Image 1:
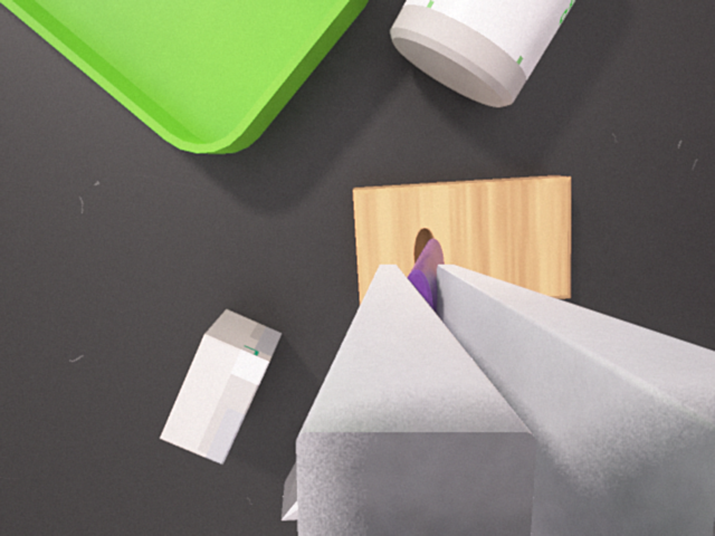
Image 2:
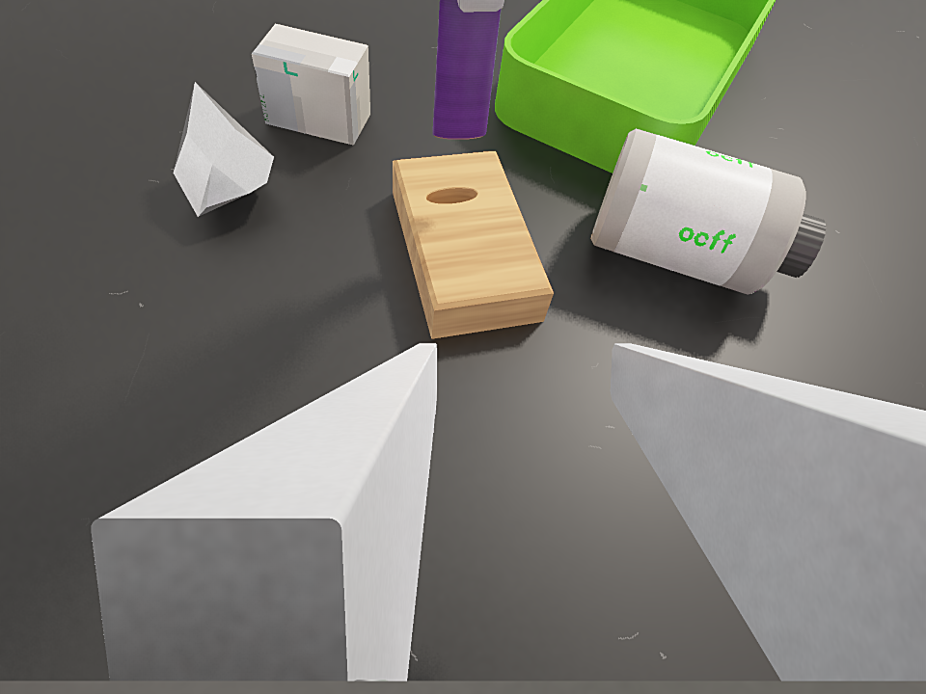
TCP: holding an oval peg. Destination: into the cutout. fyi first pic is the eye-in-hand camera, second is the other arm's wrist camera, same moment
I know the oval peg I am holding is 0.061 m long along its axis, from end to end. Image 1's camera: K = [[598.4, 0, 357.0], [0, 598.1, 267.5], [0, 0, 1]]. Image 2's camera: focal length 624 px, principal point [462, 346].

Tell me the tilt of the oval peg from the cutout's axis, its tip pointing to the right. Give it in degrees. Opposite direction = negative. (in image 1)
10
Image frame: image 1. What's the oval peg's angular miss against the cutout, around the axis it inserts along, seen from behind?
3 degrees clockwise
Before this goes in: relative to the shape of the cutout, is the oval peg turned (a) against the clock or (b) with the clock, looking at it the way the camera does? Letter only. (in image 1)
b
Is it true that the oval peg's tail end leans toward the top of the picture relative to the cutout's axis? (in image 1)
yes
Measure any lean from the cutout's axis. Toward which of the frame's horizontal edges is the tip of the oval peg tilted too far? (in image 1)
Toward the bottom edge
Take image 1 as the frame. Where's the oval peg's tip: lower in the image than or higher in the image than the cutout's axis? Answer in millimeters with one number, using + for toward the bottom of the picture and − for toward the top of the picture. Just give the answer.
-1
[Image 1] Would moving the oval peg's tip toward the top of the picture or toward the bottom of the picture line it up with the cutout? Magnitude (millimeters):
down, 1 mm
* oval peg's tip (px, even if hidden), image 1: [433, 269]
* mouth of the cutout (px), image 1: [425, 256]
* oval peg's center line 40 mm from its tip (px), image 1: [423, 295]
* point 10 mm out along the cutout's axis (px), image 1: [429, 261]
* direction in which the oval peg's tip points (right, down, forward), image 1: [0.18, -0.15, 0.97]
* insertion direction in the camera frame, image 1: [0.00, -0.18, 0.98]
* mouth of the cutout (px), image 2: [452, 195]
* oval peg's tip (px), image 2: [459, 135]
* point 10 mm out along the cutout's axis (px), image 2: [454, 174]
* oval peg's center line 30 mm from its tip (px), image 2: [467, 42]
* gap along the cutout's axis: 26 mm
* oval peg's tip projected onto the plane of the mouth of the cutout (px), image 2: [453, 193]
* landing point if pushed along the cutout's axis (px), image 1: [423, 254]
